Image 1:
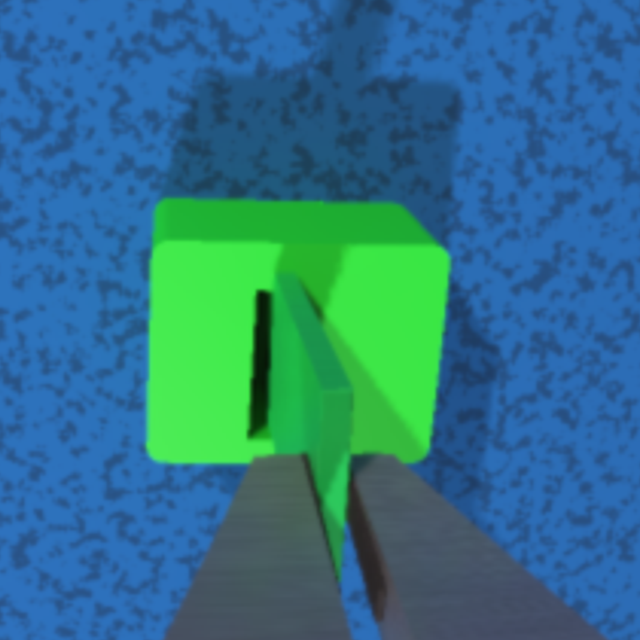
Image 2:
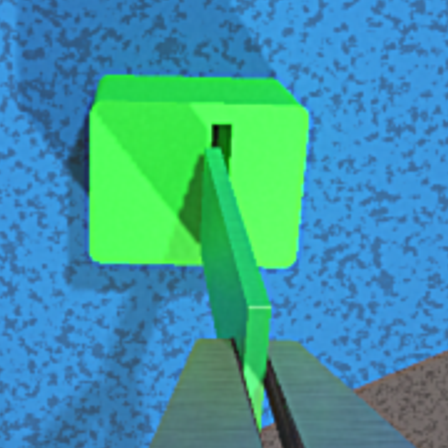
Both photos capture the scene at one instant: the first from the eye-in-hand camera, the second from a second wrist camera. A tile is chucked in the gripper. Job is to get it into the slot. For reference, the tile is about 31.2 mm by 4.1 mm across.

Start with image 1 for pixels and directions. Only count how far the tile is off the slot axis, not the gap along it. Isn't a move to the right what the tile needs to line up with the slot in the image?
No
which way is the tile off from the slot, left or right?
right
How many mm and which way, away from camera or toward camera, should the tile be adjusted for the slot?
4 mm away from the camera.
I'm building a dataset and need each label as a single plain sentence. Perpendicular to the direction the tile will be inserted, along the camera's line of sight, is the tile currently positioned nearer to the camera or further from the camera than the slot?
It is positioned nearer to the camera.
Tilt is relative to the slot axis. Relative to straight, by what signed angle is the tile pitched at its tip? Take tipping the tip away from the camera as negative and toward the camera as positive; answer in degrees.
-5°
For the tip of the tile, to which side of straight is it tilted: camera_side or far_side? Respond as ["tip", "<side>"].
["tip", "far_side"]
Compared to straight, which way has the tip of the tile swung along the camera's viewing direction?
Away from the camera
